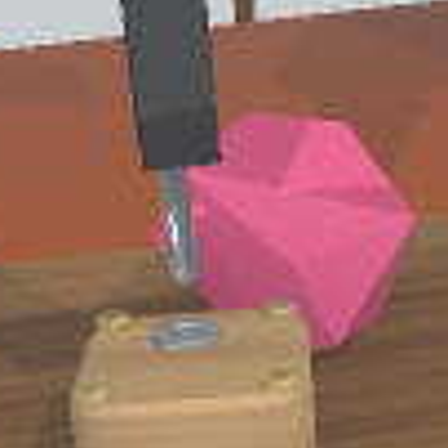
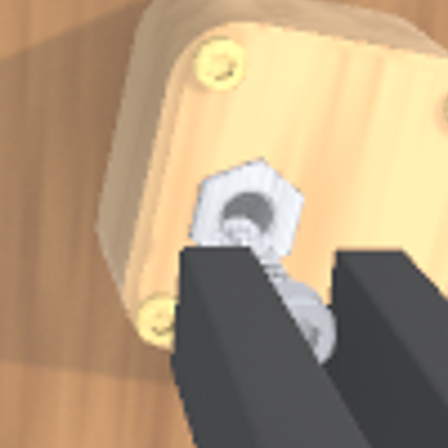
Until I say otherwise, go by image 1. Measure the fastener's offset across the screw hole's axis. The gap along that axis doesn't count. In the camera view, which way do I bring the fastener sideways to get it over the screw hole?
To the left

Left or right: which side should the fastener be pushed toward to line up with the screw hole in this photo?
left

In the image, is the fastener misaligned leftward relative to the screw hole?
No

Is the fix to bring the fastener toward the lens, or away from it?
Toward the lens, 4 mm.

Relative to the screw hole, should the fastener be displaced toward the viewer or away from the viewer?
Toward the viewer
